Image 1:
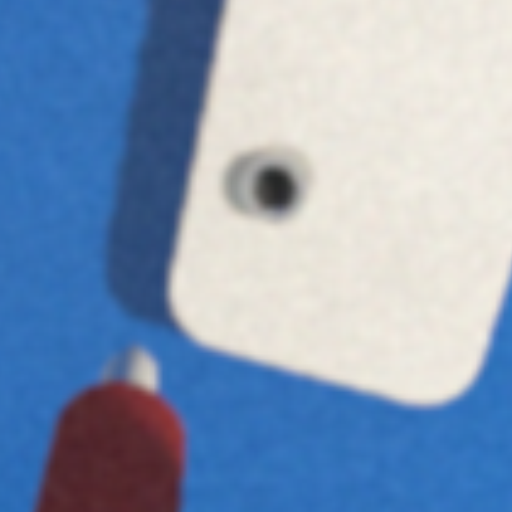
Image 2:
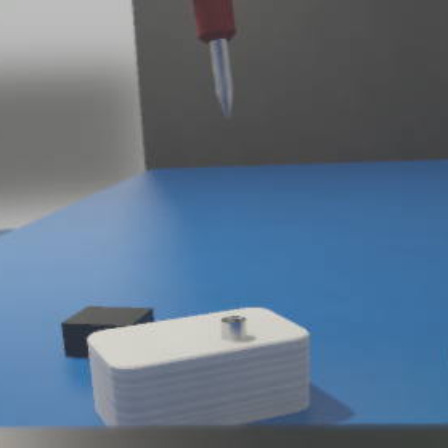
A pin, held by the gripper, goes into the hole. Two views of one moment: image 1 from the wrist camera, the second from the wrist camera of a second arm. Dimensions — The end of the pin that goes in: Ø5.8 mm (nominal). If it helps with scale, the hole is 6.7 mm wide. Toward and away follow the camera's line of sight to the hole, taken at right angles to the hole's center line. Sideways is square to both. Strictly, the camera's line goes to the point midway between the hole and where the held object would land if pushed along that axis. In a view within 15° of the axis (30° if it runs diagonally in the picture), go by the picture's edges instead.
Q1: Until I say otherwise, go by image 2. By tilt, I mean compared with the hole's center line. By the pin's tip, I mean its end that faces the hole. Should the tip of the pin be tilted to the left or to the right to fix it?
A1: The tip should be tilted to the left.
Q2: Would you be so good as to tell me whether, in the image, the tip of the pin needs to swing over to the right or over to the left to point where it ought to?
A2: It needs to swing 6° over to the left.
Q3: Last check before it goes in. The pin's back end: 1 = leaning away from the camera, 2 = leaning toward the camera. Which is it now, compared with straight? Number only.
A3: 1
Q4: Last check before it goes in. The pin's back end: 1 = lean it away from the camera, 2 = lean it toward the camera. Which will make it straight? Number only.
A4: 2
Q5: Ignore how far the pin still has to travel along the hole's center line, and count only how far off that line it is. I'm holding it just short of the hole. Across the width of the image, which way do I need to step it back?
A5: To the left.
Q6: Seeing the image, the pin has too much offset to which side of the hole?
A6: The right
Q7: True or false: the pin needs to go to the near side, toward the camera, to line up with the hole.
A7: False
